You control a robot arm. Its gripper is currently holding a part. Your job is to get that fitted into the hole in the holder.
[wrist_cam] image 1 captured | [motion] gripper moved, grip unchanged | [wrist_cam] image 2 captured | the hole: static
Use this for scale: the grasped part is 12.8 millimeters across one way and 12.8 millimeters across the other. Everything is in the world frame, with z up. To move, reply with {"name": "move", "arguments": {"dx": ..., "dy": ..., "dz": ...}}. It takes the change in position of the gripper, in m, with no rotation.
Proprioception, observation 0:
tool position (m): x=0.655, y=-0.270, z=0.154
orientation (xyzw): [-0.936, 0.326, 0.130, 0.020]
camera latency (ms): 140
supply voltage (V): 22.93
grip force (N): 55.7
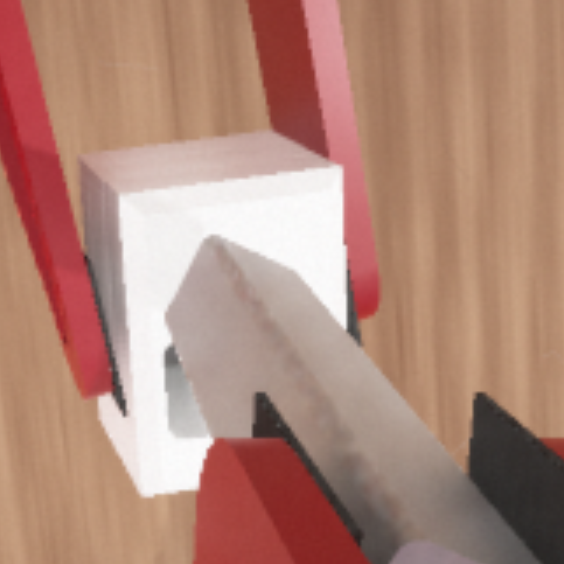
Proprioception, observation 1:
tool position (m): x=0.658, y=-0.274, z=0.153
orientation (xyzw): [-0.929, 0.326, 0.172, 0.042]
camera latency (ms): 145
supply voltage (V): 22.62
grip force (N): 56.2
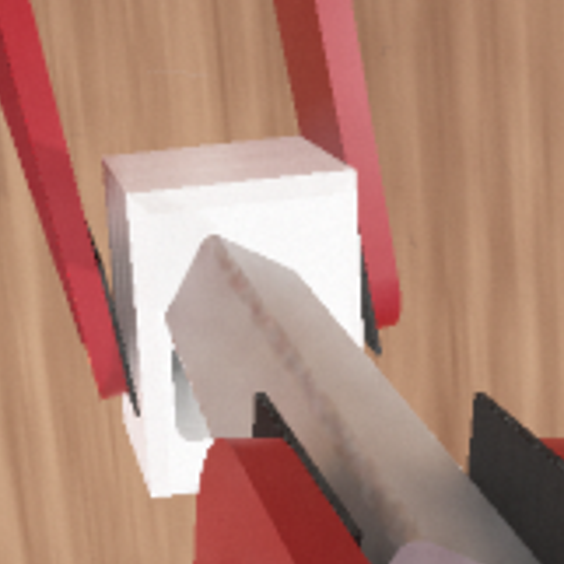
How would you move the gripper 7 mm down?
{"name": "move", "arguments": {"dx": 0.000, "dy": 0.000, "dz": -0.007}}

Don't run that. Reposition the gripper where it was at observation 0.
{"name": "move", "arguments": {"dx": -0.003, "dy": 0.004, "dz": 0.001}}
